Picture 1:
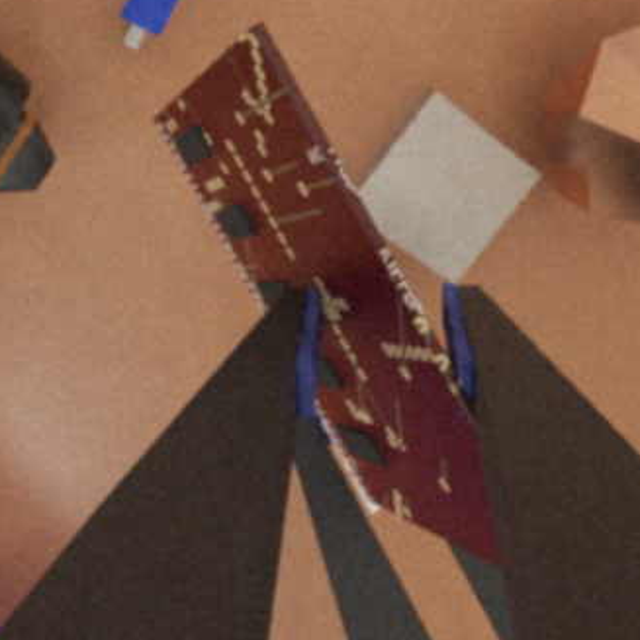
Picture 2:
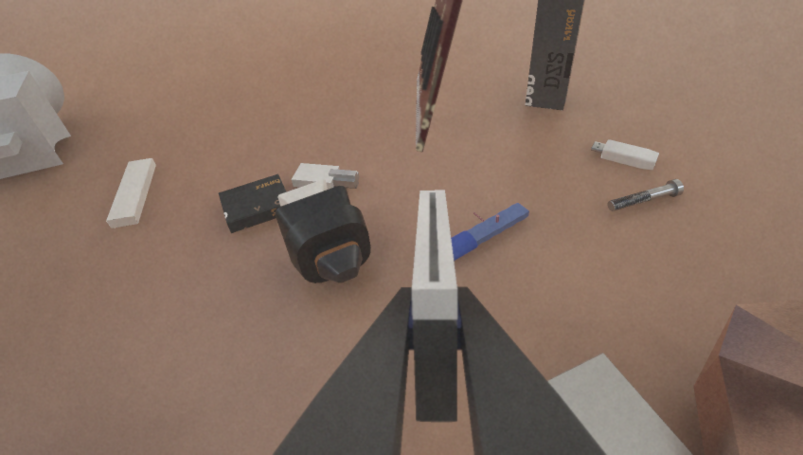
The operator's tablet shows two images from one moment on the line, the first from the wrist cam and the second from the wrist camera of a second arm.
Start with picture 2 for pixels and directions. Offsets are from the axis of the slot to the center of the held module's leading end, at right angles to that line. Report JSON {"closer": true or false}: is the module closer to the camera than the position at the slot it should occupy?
{"closer": false}
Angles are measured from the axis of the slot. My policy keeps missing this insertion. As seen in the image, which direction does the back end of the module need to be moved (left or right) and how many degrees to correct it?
Left, 15 degrees
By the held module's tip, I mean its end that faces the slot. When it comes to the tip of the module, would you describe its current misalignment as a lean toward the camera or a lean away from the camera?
Away
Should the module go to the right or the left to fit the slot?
It should go to the right.
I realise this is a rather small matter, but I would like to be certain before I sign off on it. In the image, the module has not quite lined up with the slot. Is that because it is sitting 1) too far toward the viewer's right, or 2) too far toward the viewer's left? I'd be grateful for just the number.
2
